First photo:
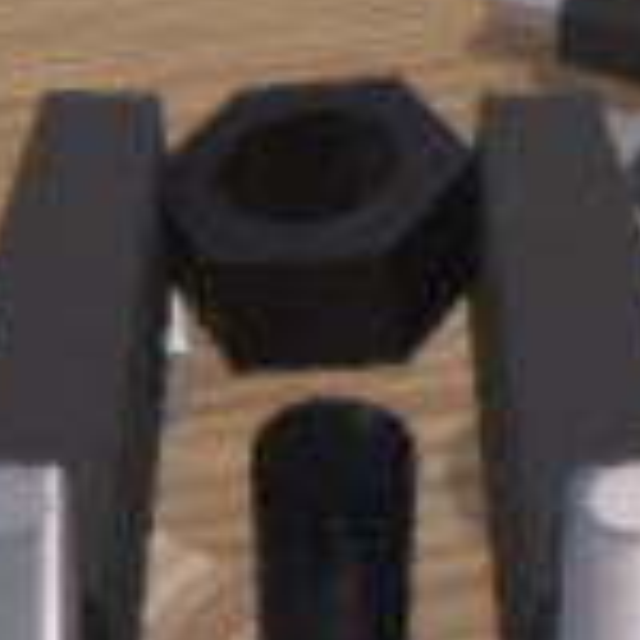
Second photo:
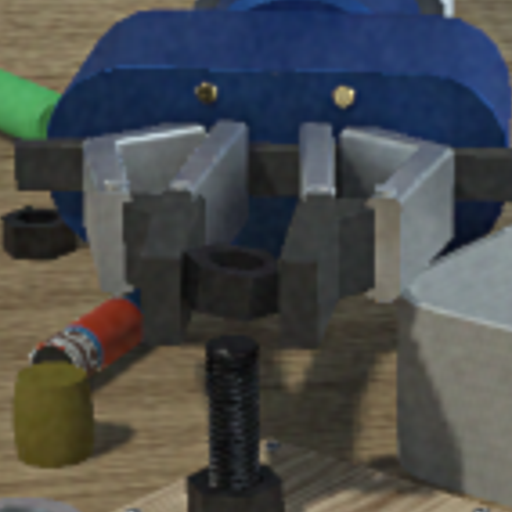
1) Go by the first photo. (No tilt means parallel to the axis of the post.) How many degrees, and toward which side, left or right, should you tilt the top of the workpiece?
8.5 degrees, right
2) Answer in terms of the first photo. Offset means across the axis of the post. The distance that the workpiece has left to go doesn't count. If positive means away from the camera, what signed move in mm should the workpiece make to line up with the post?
-5.2 mm
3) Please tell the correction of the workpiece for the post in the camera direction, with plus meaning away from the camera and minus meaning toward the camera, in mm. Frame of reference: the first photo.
-5.2 mm
